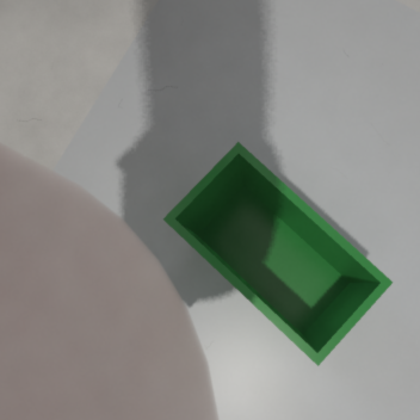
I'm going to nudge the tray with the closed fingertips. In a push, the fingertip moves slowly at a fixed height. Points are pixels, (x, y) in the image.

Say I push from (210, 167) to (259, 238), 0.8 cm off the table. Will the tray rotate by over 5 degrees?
No
